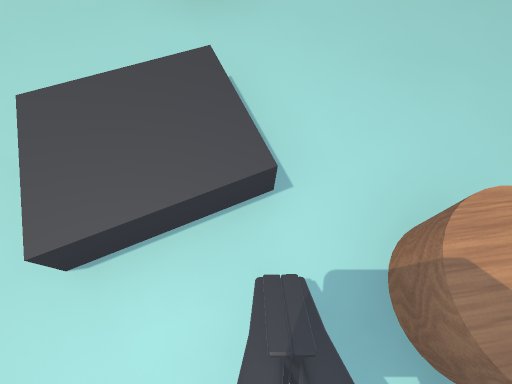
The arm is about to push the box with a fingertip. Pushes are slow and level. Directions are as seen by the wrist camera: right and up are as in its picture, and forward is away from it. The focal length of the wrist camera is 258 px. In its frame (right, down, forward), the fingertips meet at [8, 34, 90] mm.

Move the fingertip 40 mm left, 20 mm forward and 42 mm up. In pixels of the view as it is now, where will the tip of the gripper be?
[181, 173]

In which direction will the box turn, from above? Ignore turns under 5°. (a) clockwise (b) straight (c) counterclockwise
b
